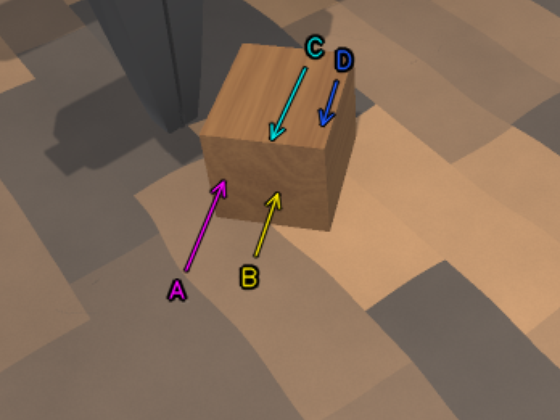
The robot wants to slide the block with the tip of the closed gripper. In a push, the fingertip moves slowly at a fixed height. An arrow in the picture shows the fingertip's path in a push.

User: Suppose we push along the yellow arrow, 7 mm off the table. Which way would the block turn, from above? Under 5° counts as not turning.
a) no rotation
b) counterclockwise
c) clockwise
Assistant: a
